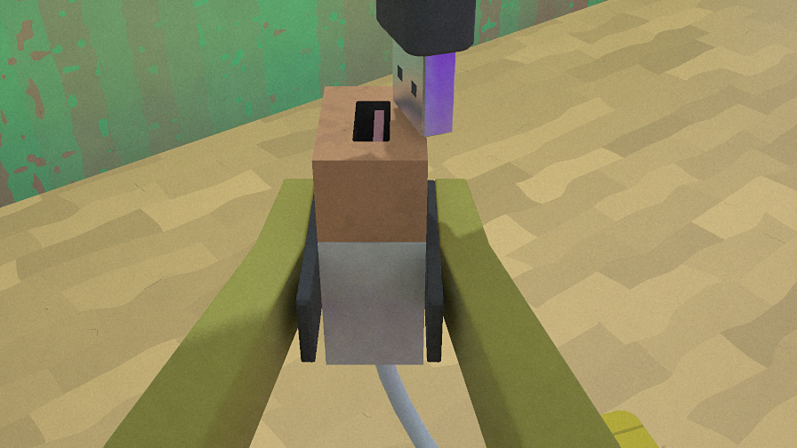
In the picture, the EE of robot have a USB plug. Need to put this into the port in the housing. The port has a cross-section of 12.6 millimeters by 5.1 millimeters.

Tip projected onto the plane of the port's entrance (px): (421, 122)
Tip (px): (421, 116)
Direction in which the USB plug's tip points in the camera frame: [0.00, 0.83, 0.56]
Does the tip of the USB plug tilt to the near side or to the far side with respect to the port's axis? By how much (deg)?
0°
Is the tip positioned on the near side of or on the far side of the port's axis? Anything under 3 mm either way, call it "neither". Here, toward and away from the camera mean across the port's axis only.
neither
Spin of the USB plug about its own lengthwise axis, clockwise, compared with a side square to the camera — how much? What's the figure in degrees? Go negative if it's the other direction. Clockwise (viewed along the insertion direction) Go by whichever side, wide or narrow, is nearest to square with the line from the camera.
-22
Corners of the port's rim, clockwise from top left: (356, 100), (390, 100), (389, 141), (352, 141)
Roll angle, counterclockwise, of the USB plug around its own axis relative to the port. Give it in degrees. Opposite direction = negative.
20
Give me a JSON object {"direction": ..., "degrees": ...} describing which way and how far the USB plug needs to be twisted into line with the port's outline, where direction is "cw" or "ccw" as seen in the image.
{"direction": "cw", "degrees": 20}
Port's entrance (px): (372, 120)
